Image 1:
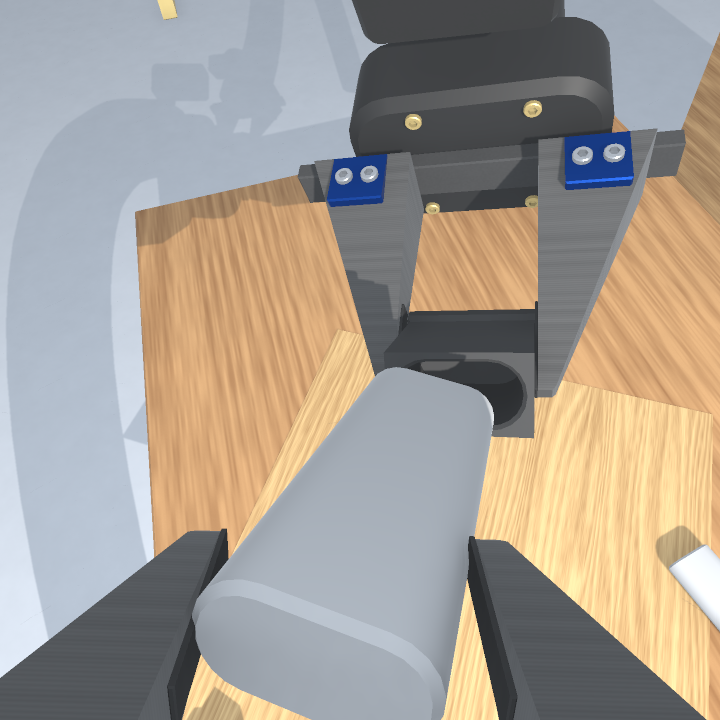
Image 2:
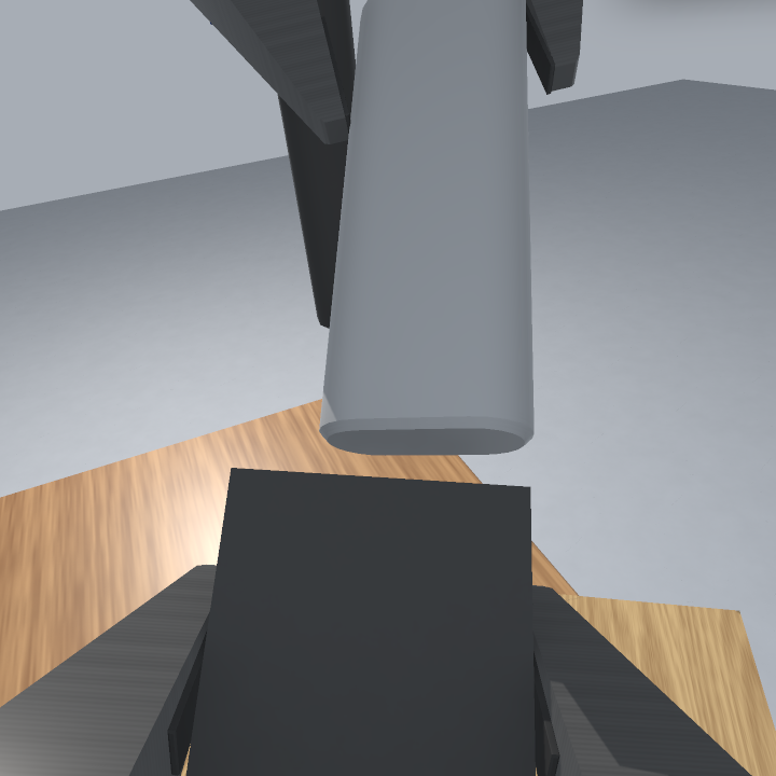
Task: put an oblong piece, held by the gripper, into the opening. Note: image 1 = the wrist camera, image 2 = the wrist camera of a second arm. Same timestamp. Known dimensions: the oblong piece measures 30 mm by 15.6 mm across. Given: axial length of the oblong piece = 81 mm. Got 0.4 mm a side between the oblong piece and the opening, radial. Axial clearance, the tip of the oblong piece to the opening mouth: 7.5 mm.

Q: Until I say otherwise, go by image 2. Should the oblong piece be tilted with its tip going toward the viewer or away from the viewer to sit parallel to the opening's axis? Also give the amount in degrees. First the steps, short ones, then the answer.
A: Tip at [423, 443]
50 mm back along its center line: [435, 150]
If it were straight, that would be at [435, 150]
The difference has a component of 0.0 px away from the viewer
At about 4.2 px/mm, that's 0.0 / 4.2 = 0.0 mm
Its back end leans asin(0.0 / 50) = 0° that way
Final answer: 0°
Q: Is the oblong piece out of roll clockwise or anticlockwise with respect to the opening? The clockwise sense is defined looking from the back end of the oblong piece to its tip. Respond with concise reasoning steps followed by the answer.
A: Across its tip, its midline runs from [331, 444] to [523, 441]
Matched to the opening, that would run from [325, 436] to [521, 449]
So it's rolled about 16° clockwise
Final answer: clockwise
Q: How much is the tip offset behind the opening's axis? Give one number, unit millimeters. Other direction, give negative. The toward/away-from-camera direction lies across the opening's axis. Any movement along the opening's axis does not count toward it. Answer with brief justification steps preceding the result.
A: Image 2: tip at [423, 443], opening at [379, 494]
Image 1: tip at [429, 406], opening at [457, 394]
Let g be the gap along the axis, d the offset away from image 2's camera, and s the offset to the right in image 2
s ≈ 5.6 mm
In image 2 it looks 7.3 mm out along the axis: 0.98 g - 0.19 d + 0.01 s = 7.3
In image 1 it looks 4.6 mm out along the axis: 0.36 g + 0.89 d + 0.29 s = 4.6
Solving: g = 7.5 mm, d = 0.3 mm
Final answer: 0.3
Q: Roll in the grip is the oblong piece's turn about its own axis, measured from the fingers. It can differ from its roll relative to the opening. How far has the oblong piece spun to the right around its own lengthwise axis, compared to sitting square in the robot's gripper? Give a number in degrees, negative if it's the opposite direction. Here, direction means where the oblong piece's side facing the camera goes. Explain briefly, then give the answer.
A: Across its tip, its midline runs from [331, 444] to [523, 441]
Square in the fingers, that would run from [326, 439] to [523, 446]
So it's rolled about 10° to the left
Final answer: -10
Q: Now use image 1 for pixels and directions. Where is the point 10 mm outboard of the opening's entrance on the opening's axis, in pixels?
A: [452, 409]
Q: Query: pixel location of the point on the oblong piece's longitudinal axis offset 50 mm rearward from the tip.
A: [378, 519]
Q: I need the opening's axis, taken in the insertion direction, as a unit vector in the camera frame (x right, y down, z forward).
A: [0.27, -0.28, 0.92]
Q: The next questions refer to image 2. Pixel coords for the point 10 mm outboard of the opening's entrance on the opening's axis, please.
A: [384, 422]
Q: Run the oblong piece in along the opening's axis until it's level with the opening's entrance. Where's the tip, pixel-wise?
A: [421, 497]
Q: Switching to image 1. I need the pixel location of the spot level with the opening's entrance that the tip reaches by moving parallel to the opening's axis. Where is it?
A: [434, 395]
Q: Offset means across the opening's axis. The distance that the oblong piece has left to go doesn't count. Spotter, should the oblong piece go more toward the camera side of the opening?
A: Yes
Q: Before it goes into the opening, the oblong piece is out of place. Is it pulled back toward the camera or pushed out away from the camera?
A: Pushed out
